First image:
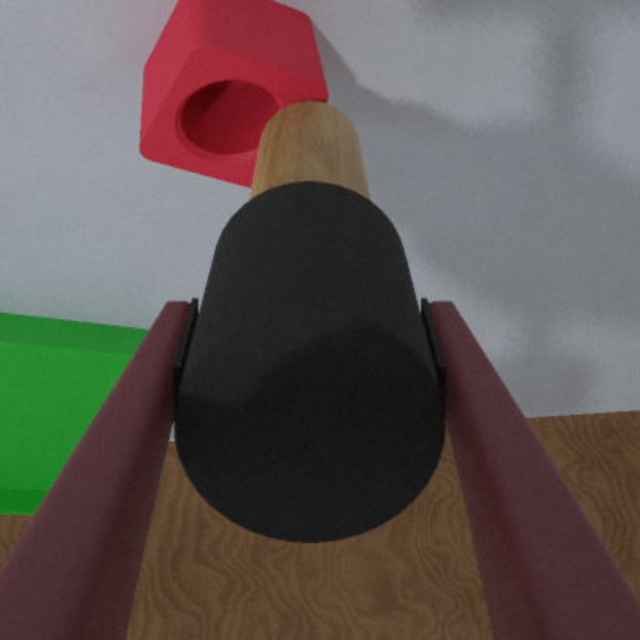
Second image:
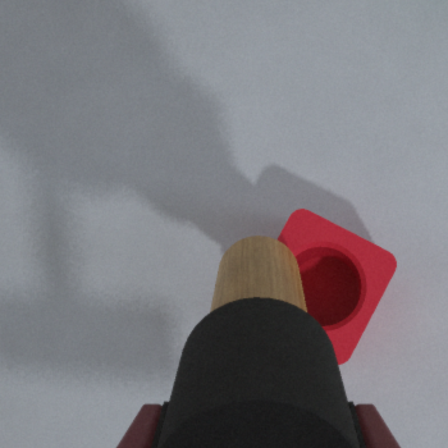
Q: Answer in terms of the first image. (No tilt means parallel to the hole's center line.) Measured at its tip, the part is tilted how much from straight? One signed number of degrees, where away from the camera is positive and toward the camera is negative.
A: +25°

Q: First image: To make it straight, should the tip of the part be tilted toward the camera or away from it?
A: The tip should be tilted 25° toward the camera.

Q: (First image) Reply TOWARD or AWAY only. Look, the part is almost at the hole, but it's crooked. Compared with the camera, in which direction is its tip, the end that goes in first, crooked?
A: AWAY

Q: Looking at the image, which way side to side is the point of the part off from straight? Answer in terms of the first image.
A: Right

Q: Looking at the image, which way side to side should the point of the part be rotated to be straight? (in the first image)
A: Left

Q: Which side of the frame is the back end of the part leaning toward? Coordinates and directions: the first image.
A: Left

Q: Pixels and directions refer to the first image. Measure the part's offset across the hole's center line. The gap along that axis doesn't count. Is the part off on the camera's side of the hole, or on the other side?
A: the other side

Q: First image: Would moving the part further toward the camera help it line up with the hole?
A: Yes

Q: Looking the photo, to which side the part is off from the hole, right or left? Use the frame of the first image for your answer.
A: Right
